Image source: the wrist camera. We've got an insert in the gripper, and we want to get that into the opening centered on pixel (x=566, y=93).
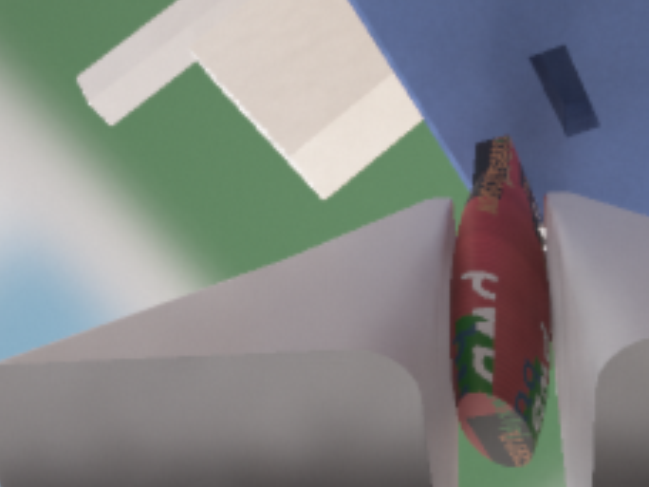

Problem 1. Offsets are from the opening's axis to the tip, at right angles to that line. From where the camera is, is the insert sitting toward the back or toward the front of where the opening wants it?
back
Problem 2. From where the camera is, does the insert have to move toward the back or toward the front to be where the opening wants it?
front
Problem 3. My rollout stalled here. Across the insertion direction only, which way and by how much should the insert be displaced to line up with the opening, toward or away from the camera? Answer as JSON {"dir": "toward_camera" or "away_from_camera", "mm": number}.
{"dir": "toward_camera", "mm": 10.1}
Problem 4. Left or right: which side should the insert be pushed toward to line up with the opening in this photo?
right
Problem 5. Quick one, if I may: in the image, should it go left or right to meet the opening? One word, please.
right
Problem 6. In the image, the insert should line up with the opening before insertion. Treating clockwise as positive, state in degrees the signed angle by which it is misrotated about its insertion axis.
+4.7°
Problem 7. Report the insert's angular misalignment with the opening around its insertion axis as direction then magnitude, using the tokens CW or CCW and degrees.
CW 4.7
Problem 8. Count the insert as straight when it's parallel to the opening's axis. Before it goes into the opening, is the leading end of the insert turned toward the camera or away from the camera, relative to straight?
away
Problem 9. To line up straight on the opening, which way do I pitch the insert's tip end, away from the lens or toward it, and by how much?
Toward the lens, 3.3°
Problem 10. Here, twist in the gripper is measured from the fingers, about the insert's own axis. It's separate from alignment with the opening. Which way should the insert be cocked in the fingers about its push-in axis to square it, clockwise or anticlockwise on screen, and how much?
clockwise, 16.6°
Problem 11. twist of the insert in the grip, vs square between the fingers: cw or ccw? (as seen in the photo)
ccw
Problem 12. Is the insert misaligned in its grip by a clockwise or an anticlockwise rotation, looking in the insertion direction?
Anticlockwise
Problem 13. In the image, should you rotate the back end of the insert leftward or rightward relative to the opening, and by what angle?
Rightward, 1.6°
